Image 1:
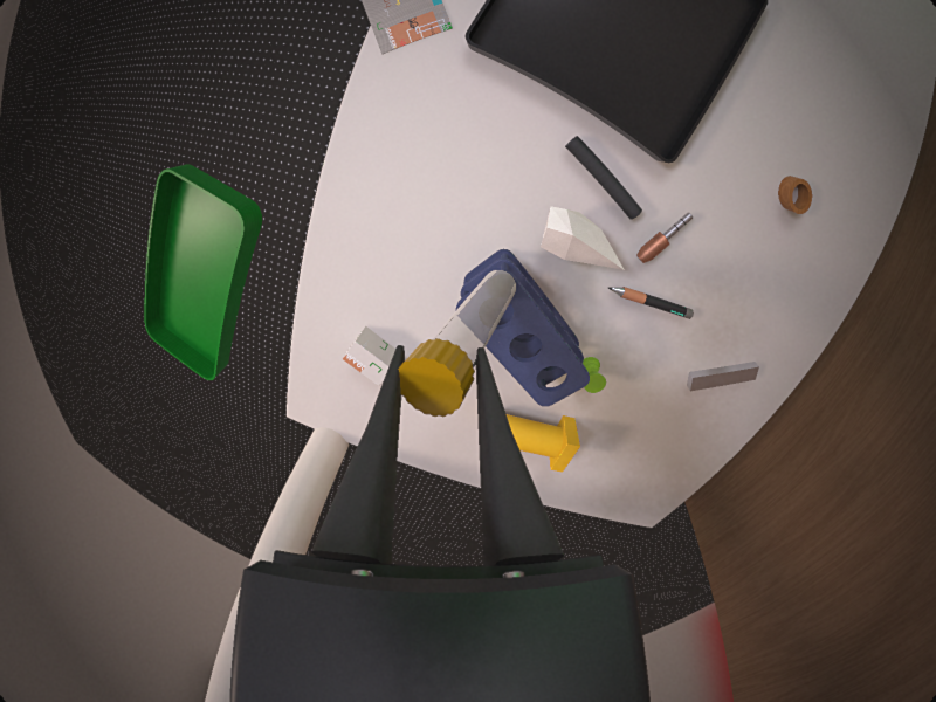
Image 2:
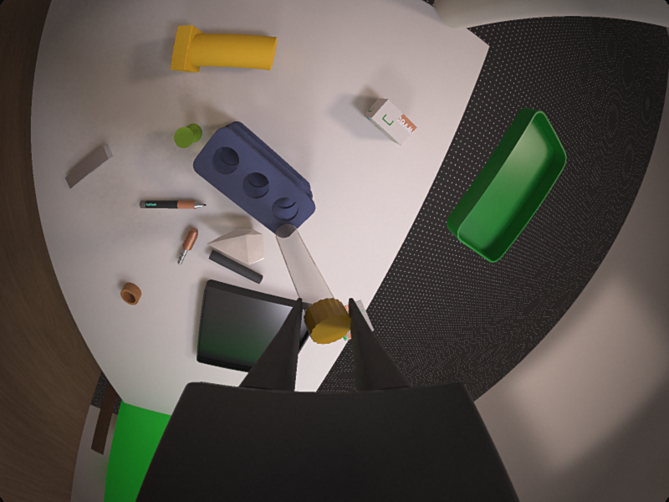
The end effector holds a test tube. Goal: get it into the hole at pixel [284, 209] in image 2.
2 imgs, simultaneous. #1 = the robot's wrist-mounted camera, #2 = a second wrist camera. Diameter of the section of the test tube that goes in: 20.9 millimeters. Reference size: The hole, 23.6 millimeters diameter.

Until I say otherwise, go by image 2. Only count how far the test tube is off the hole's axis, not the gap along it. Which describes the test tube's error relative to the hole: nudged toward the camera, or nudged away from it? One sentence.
It's nudged away from the camera.
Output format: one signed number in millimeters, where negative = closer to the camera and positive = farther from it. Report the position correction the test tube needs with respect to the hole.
-22
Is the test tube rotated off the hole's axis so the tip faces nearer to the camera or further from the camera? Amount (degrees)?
0°
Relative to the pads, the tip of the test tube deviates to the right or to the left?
left
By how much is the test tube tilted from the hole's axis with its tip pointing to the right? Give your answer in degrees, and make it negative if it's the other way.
-12
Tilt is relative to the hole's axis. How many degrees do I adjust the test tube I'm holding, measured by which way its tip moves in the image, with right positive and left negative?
12°
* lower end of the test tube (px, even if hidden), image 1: x=499, y=285
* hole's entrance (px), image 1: x=496, y=313
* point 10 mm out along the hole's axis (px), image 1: x=496, y=320
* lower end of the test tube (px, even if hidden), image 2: x=286, y=233
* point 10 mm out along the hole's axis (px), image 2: x=284, y=214
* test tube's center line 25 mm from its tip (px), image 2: x=293, y=248
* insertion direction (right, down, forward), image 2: [-0.17, -0.55, 0.82]
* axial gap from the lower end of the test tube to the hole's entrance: 4 mm
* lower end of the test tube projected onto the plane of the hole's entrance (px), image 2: x=286, y=231
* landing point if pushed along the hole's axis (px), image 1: x=500, y=283
